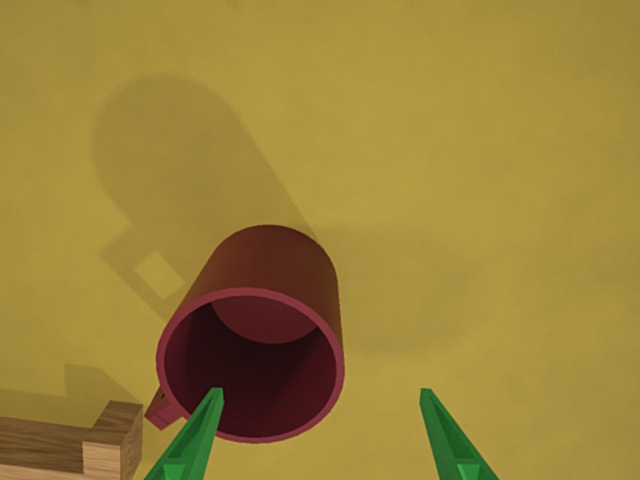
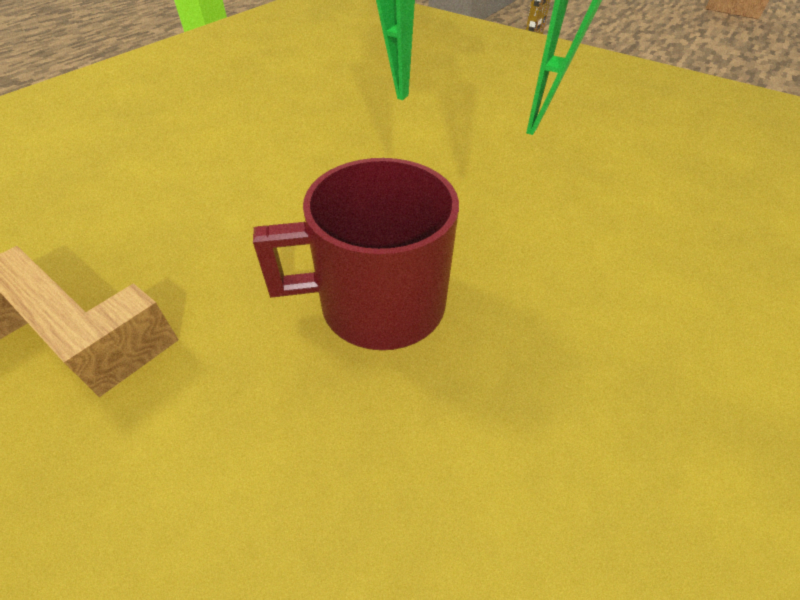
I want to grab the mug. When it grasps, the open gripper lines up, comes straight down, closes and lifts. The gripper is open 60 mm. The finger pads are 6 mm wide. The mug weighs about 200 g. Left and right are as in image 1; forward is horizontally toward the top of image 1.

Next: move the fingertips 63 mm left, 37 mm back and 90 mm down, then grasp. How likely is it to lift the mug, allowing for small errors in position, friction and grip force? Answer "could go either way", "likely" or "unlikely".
likely

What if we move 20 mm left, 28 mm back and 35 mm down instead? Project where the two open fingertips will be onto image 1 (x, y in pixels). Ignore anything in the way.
(198, 389) and (346, 389)

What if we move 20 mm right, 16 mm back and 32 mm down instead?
(296, 370) and (451, 371)

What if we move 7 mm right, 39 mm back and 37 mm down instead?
(265, 408) and (408, 409)

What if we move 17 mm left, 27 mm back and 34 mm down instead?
(205, 389) and (354, 389)
